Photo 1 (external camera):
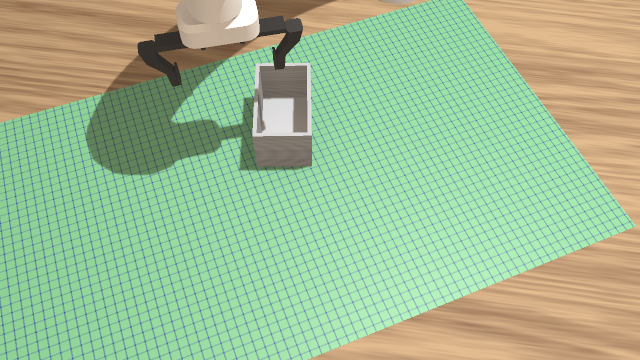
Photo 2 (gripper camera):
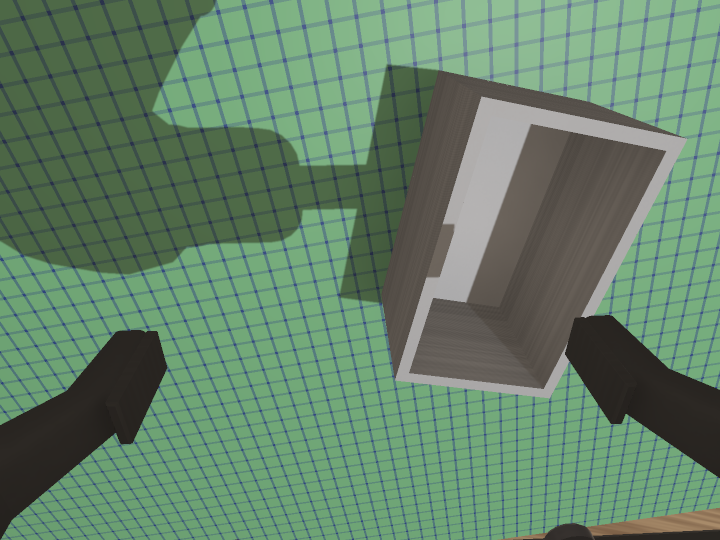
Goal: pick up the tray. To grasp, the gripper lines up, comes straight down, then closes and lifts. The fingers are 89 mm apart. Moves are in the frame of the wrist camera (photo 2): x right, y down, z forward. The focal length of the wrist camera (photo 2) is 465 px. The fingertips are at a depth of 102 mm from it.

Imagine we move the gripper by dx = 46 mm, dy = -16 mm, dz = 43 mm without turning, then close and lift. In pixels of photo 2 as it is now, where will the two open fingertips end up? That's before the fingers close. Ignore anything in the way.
(373, 271) and (654, 264)

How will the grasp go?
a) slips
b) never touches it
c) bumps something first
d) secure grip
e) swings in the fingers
d
